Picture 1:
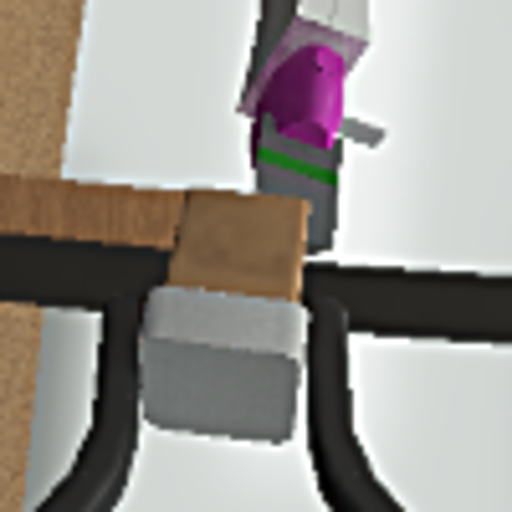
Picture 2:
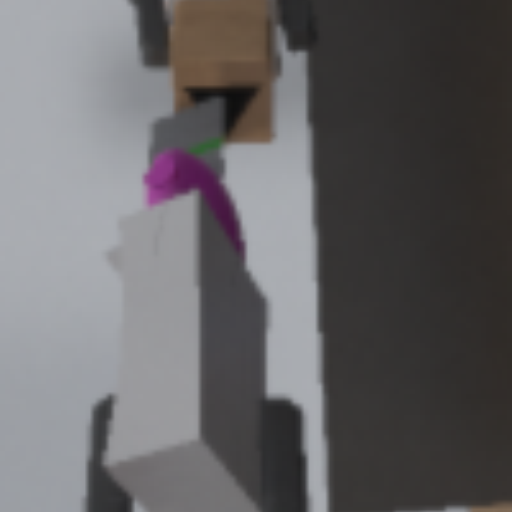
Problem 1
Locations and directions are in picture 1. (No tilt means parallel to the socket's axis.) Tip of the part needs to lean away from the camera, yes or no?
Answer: No

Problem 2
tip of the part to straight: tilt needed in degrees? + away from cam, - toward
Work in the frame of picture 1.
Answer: -3°

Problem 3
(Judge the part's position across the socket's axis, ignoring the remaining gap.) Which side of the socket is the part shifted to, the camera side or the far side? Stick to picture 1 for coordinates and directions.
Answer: The far side, 3 mm.

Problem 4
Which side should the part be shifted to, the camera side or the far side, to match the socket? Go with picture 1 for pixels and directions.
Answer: The camera side, 3 mm.

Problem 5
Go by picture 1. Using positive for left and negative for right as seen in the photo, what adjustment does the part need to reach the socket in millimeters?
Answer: +5 mm
